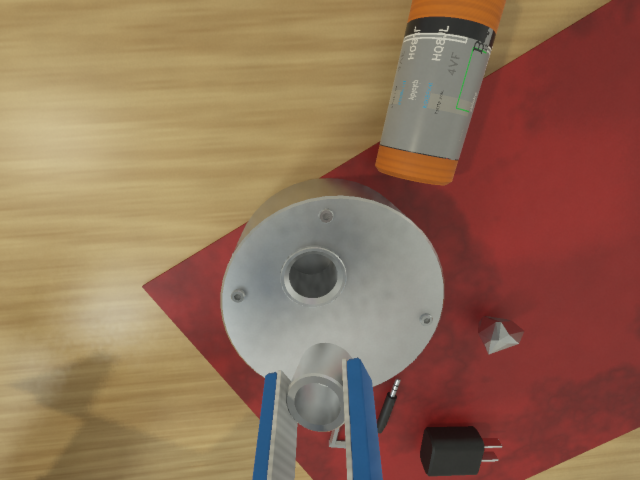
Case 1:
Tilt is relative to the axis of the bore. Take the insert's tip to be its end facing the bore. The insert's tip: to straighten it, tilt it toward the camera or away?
Toward, by 9°.

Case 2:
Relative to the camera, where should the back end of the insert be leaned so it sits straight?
Away from the camera

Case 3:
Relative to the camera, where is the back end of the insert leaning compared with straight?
Toward the camera

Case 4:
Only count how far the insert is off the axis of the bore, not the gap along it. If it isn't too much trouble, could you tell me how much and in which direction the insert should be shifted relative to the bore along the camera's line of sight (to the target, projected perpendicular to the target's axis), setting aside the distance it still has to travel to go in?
20.0 mm toward the camera

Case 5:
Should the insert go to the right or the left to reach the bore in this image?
The left

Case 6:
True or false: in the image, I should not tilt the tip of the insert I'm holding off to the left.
False

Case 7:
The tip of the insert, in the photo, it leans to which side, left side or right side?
right

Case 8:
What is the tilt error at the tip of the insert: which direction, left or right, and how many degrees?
Right, 13°
